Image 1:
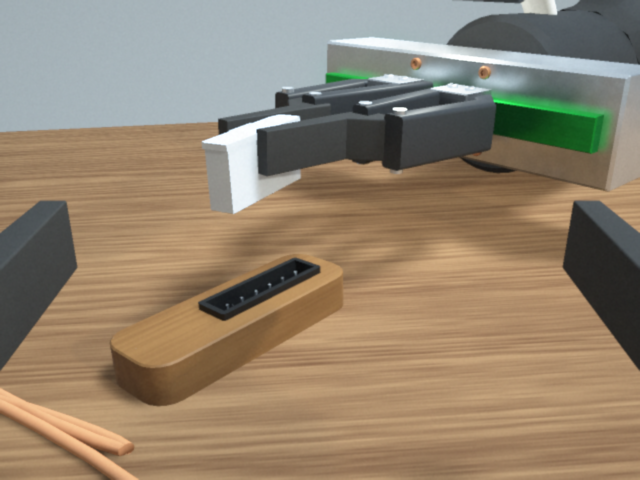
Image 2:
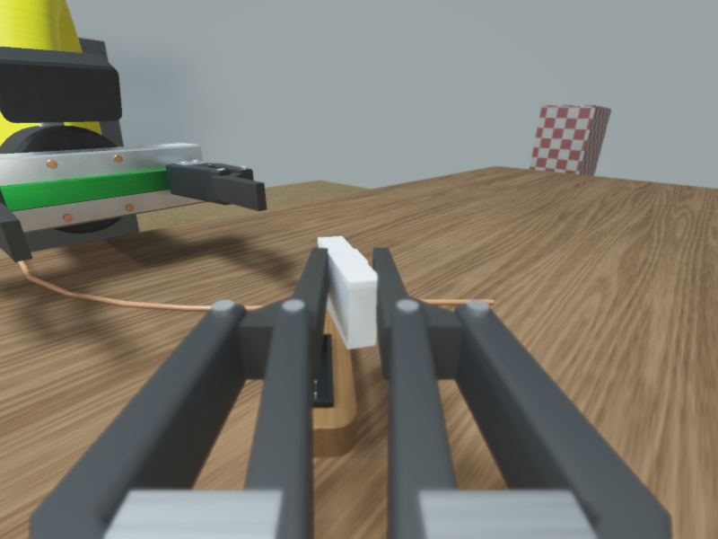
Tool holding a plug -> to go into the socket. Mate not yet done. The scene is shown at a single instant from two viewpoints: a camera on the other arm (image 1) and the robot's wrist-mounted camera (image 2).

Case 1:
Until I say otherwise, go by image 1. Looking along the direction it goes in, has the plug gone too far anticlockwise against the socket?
Yes
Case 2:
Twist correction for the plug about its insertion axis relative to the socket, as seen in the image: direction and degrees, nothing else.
clockwise 13°
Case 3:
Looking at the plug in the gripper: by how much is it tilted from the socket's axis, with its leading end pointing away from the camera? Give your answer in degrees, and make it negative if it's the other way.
0
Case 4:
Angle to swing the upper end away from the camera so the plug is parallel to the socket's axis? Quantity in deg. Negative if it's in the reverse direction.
0
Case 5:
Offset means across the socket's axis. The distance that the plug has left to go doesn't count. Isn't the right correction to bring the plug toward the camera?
Yes
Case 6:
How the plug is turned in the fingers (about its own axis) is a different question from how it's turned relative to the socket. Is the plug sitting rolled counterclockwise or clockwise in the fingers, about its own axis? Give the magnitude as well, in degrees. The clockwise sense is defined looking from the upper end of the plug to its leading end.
16° counterclockwise
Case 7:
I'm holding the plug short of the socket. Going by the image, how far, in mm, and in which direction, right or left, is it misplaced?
1.0 mm, right
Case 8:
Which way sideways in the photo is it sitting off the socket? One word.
right
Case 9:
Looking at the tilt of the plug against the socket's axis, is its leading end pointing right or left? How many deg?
0°
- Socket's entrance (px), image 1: (262, 283)
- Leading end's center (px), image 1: (258, 193)
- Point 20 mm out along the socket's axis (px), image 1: (257, 225)
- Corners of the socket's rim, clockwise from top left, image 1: (204, 302), (295, 259), (314, 266), (224, 310)
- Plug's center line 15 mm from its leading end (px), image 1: (255, 148)
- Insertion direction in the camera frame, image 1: [0.03, 0.92, 0.38]
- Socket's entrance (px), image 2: (316, 363)
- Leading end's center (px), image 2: (343, 316)
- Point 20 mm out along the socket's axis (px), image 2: (315, 317)
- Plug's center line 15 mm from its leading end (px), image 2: (344, 274)
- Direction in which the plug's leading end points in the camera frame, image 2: [-0.03, 0.93, 0.37]
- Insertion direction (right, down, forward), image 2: [-0.03, 0.93, 0.37]
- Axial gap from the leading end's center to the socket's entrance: 25.7 mm
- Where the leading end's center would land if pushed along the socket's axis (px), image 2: (342, 379)
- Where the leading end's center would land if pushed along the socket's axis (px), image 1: (263, 265)
